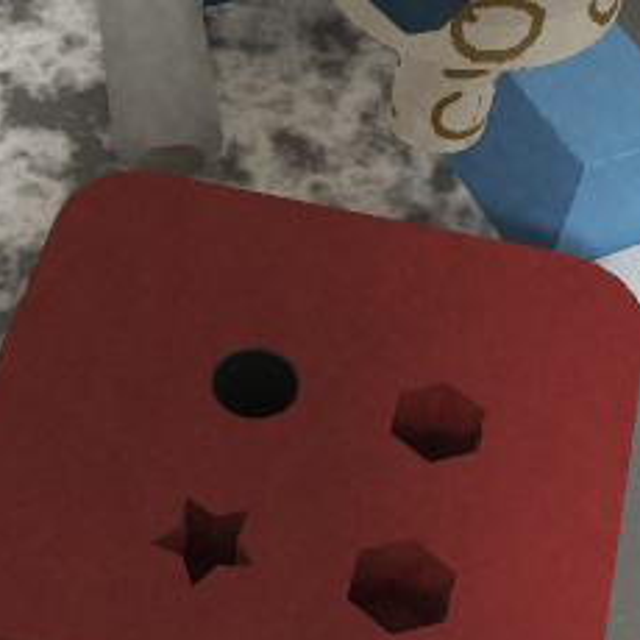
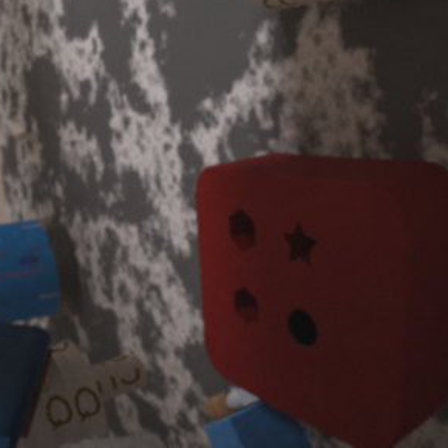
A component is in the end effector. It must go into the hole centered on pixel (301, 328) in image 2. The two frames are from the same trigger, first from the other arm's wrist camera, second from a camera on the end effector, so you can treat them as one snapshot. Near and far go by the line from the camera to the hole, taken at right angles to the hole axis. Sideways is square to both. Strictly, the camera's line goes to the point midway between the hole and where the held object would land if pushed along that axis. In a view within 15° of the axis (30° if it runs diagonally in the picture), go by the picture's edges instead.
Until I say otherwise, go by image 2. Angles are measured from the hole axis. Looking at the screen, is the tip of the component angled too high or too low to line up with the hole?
Too high
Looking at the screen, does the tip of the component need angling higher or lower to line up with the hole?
Lower
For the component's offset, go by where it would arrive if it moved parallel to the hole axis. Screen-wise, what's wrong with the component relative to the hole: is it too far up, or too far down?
It's too far up on the screen.
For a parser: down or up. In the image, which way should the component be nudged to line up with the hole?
down
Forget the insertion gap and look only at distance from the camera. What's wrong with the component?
Too far from the camera.
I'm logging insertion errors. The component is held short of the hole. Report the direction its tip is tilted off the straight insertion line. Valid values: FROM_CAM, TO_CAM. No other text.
TO_CAM
